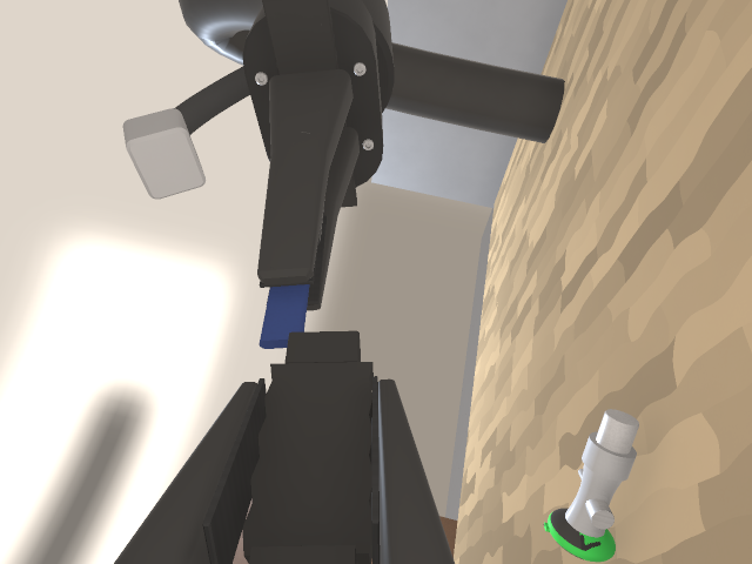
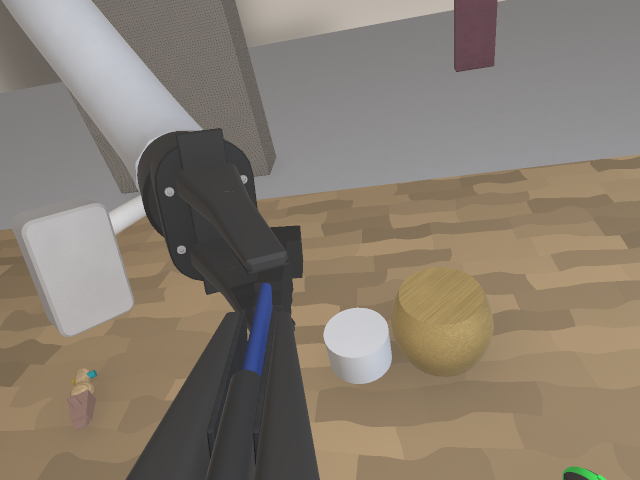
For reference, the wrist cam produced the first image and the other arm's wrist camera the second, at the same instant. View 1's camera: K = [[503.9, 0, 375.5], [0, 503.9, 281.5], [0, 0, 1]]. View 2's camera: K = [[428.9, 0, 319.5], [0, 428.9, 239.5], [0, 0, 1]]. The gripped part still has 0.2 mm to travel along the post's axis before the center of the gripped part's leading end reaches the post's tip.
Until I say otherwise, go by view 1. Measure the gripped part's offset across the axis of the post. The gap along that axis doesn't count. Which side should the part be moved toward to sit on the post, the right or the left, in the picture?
left
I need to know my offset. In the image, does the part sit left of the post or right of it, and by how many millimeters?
Right of it, 11.1 mm
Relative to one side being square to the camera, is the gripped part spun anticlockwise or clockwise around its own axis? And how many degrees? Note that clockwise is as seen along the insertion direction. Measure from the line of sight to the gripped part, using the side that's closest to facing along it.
8° anticlockwise
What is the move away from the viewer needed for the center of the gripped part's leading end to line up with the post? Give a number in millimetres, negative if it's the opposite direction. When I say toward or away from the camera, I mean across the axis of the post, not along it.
2.4
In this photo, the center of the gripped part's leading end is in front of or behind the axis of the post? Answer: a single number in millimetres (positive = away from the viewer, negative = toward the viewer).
-2.4
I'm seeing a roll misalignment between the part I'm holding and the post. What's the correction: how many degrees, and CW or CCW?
4° CCW
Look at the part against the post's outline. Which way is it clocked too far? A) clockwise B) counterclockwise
A
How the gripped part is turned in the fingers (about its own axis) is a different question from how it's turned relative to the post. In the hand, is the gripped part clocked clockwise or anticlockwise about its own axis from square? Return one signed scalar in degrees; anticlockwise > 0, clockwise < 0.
0
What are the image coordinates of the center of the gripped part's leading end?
(325, 343)
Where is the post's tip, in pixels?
(280, 344)
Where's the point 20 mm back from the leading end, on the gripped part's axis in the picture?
(320, 413)
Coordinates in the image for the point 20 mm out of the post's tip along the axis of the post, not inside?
(269, 414)
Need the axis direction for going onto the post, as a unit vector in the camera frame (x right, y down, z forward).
[-0.01, -0.70, 0.71]
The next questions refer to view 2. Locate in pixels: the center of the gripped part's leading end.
(269, 330)
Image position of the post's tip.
(266, 298)
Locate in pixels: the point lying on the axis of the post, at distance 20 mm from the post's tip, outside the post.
(272, 269)
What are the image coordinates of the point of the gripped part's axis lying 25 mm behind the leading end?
(275, 290)
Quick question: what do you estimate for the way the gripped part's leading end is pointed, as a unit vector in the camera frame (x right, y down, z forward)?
[0.02, 0.39, -0.92]
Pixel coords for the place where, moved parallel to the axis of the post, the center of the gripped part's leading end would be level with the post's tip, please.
(269, 330)
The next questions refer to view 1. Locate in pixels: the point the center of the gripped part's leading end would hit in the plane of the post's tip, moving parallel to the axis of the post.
(325, 342)
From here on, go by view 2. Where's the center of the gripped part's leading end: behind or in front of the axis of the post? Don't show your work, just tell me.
behind
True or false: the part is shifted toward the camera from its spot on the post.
False
